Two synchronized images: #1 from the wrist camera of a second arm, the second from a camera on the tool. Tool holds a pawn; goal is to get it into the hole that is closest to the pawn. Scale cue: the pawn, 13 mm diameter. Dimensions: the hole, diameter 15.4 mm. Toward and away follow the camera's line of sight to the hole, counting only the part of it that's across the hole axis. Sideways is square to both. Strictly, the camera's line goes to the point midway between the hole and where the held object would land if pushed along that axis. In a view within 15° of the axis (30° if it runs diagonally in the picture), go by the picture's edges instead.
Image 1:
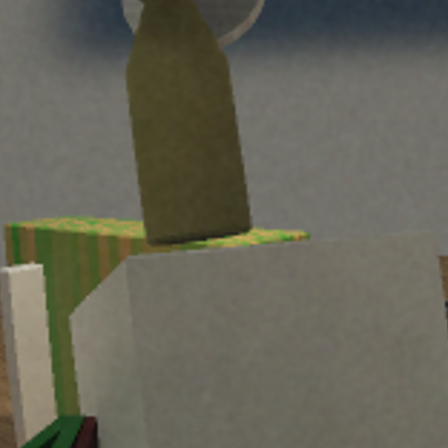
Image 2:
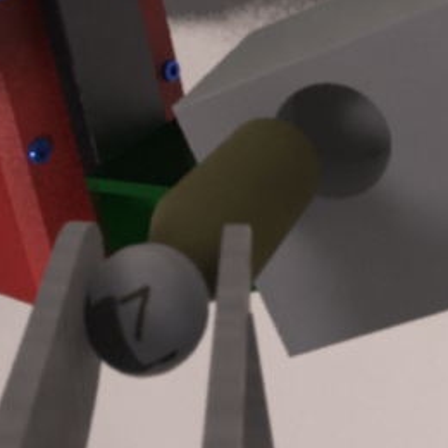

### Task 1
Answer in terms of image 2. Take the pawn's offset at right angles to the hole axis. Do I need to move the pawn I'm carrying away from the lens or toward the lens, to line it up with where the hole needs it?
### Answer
I need to move it toward the lens.
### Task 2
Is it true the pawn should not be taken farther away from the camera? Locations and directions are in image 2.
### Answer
Yes
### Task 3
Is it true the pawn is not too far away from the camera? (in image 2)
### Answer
No
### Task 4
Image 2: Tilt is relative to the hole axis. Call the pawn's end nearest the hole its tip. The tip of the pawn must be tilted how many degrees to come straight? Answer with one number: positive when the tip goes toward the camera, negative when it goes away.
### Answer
-2°
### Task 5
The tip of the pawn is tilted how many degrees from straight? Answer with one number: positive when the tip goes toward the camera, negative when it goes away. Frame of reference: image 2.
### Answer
+2°
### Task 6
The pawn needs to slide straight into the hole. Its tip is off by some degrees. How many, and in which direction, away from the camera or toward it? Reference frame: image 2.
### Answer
2 degrees, toward the camera.
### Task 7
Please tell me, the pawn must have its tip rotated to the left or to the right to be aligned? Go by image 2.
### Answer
To the left.
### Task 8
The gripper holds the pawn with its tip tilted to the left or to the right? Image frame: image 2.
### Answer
The tip is tilted to the right.
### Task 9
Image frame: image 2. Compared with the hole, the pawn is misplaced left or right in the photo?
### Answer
Left
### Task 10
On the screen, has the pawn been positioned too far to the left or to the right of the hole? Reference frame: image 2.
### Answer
It has been positioned too far to the left.
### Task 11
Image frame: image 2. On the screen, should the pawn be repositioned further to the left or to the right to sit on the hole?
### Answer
It should be repositioned further to the right.
